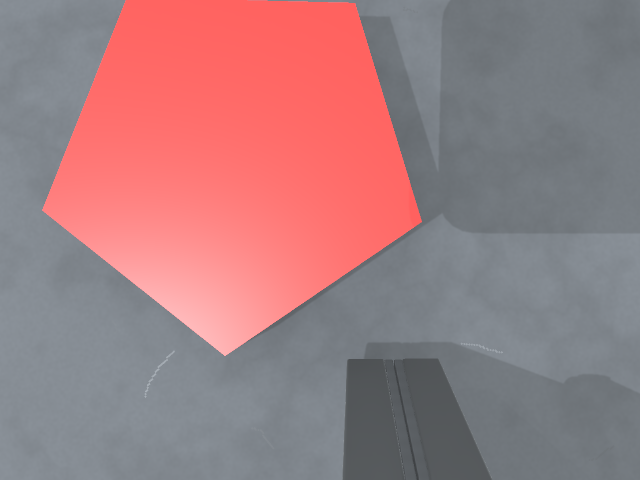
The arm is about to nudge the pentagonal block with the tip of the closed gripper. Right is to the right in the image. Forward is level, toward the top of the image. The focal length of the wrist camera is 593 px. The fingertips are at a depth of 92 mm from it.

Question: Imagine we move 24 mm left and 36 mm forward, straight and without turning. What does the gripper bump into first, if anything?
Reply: The pentagonal block
